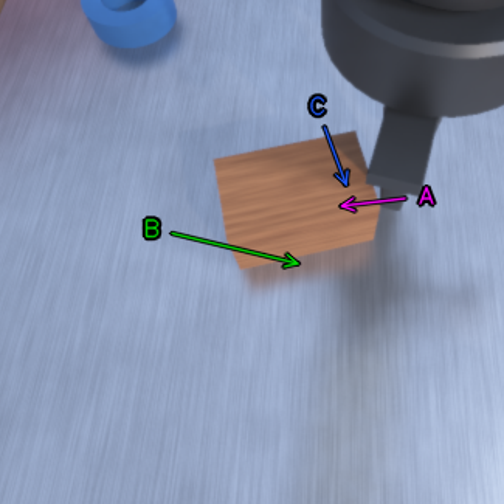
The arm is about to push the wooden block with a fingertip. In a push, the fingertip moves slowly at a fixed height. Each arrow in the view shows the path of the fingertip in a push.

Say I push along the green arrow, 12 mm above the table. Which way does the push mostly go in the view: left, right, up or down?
right

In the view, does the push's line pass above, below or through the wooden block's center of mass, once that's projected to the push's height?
Below it

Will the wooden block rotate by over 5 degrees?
Yes
